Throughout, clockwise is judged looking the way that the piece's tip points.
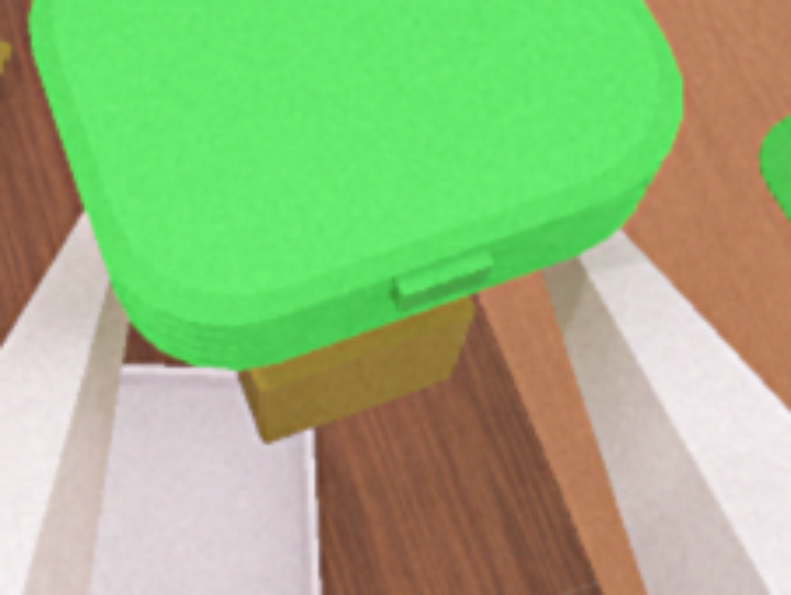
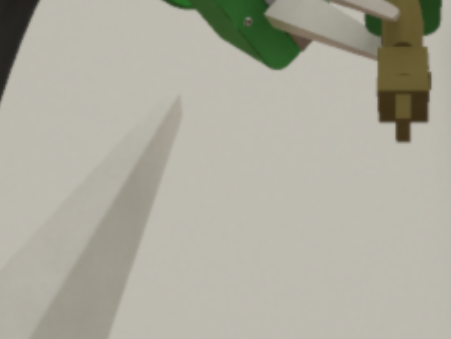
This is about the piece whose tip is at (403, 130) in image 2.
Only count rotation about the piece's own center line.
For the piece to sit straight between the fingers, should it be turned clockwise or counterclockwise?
Clockwise
